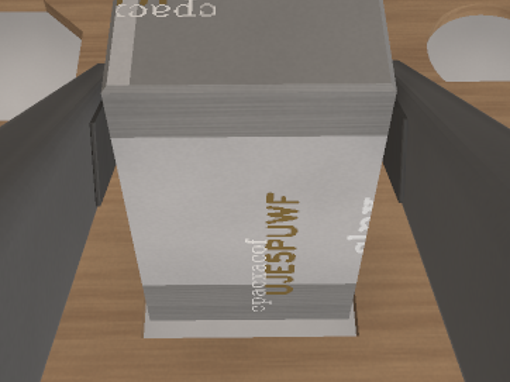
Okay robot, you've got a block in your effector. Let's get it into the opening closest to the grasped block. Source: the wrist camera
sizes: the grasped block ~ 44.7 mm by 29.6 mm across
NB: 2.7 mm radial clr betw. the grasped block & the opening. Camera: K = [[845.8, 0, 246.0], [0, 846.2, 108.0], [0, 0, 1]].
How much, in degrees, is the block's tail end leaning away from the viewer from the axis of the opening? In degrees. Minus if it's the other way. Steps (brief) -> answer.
If it were straight, the block would be seen about 28° from end-on
It's seen about 28° from end-on
Its tail end leans 28 - 28 = 0°
Final answer: 0
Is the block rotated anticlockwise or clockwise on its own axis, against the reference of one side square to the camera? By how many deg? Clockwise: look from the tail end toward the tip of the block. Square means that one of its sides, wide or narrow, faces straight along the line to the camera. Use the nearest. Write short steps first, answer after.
Across its tip, its midline runs from [157, 263] to [339, 262]
Square to the camera, that would run from [157, 263] to [339, 262]
So it's rolled about 0°
Final answer: 0°
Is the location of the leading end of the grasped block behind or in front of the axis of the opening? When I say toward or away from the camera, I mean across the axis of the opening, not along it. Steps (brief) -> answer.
Tip at [248, 262], opening at [249, 268]
Gap along the axis ≈ 5.4 mm
Pushed straight in, it lands at [249, 273]
Its miss has a component of 5.0 px toward the viewer
Scale that way ≈ 3.73 px/mm
Offset = 5.0 / 3.73 = 1.3 mm
Final answer: In front
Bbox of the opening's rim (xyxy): [140, 206, 359, 338]
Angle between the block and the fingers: 58°
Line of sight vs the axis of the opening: 28°
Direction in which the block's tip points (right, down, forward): [0.00, 0.62, 0.78]
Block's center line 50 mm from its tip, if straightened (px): [247, 135]
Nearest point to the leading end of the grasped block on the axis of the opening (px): [249, 257]
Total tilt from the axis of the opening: 0°
